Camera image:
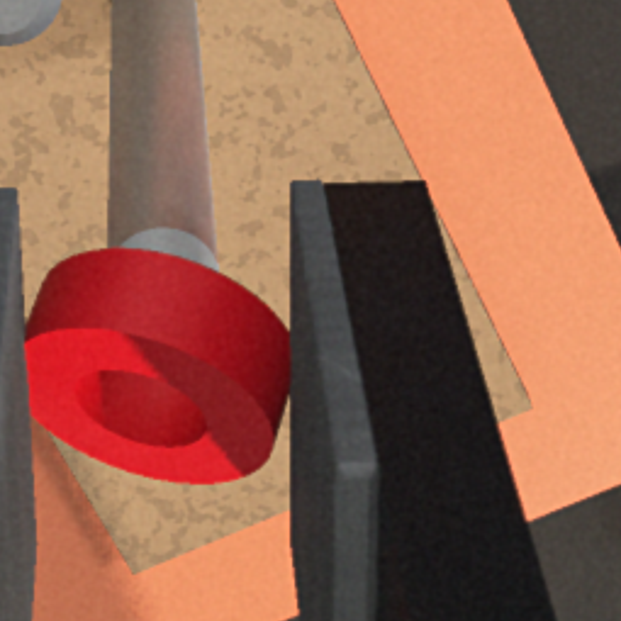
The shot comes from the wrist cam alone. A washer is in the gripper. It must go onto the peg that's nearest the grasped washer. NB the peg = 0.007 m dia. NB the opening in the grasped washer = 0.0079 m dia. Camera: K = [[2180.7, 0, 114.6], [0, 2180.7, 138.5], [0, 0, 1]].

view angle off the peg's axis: 28 degrees
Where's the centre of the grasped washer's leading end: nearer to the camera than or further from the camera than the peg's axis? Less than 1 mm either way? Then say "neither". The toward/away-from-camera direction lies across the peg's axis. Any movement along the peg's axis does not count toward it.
neither
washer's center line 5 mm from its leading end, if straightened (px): (170, 369)
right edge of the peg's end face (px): (200, 286)
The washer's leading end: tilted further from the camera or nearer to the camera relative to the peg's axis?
nearer
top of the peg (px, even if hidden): (163, 287)
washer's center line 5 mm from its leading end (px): (144, 397)
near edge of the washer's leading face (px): (144, 246)
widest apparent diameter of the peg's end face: 74 px
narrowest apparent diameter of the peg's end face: 66 px
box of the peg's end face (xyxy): [126, 254, 200, 320]
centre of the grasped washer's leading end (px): (169, 326)
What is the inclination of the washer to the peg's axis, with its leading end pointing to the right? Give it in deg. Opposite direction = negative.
18
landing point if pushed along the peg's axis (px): (167, 284)
